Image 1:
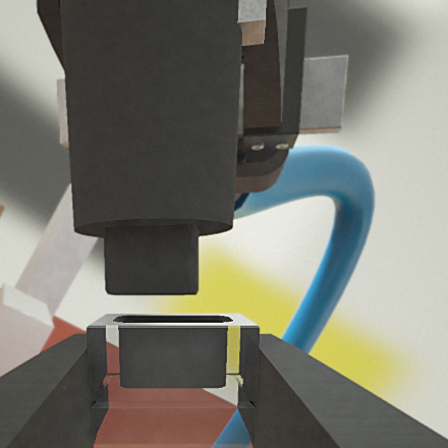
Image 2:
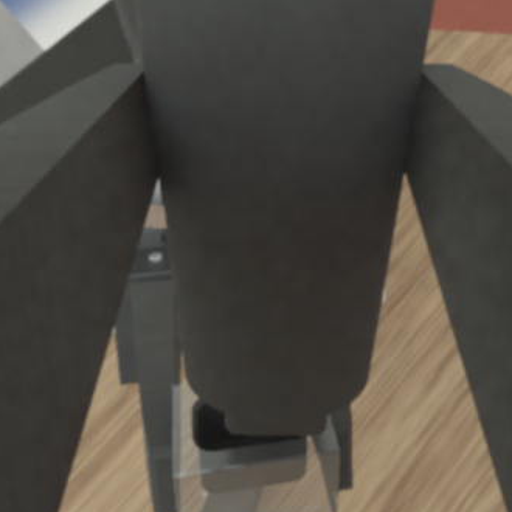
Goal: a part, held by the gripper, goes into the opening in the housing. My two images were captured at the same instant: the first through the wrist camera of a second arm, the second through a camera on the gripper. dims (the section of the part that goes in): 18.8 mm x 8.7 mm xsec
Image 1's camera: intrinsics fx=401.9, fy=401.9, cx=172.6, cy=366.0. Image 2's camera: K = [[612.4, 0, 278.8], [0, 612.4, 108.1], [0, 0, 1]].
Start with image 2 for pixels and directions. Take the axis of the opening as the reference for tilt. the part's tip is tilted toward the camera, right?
no

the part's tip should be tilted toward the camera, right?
yes

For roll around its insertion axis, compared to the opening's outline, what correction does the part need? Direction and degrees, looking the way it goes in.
Counterclockwise 9°

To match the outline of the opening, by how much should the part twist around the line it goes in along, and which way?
Anticlockwise, 9°.

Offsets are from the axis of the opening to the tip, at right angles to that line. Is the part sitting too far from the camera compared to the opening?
No

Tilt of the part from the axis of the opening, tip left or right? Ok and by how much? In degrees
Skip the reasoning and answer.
left, 1°

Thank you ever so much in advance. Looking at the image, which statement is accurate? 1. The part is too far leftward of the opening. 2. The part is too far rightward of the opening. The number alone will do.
2
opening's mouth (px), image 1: (173, 318)
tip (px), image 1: (152, 294)
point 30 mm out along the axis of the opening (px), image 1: (173, 155)
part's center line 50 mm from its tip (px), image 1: (150, 31)
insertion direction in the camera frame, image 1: [0.00, 0.97, 0.23]
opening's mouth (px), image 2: (251, 415)
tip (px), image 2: (276, 414)
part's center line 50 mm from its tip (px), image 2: (280, 202)
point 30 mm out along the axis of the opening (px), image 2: (248, 293)
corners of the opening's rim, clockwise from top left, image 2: (195, 399), (299, 385), (310, 432), (198, 449)
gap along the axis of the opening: 4.4 mm
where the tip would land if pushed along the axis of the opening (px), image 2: (276, 431)
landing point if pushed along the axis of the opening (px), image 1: (152, 316)
